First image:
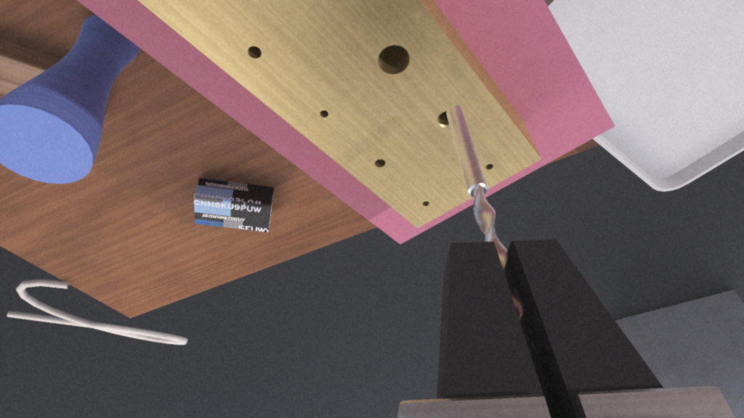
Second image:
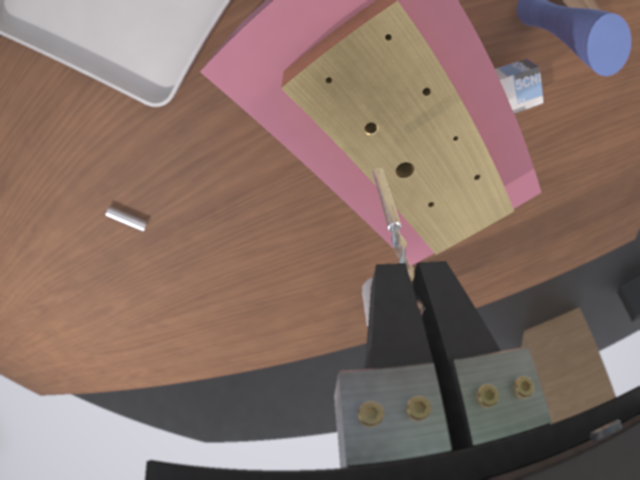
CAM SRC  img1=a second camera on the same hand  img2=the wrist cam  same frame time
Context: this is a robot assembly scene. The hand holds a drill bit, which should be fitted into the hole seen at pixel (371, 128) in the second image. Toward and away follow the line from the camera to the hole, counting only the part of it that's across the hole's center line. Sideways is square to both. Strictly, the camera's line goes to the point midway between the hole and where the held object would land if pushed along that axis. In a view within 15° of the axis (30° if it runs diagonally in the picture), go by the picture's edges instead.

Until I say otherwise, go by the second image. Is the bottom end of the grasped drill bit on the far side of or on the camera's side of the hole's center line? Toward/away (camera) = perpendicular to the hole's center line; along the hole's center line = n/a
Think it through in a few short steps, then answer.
The second image: leading end at (377, 171), hole at (371, 128)
The first image: leading end at (454, 111), hole at (446, 119)
Let g be the gap along the axis, d the offset away from the second image's camera, and s the offset to the right in the second image
s ≈ -2.6 mm
In the second image it looks 13.8 mm out along the axis: 0.5 g + 0.87 d + 0.02 s = 13.8
In the first image it looks -1.2 mm out along the axis: 0.61 g - 0.79 d + 0.04 s = -1.2
Solving: g = 10.8 mm, d = 9.7 mm
Answer: far side
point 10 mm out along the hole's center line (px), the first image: (453, 143)
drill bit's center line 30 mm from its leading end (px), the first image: (483, 207)
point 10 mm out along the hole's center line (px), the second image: (376, 143)
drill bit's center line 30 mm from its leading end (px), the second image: (398, 239)
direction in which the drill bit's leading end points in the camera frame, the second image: [-0.05, -0.73, 0.68]
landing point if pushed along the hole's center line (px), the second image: (372, 153)
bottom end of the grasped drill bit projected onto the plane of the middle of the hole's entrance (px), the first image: (446, 85)
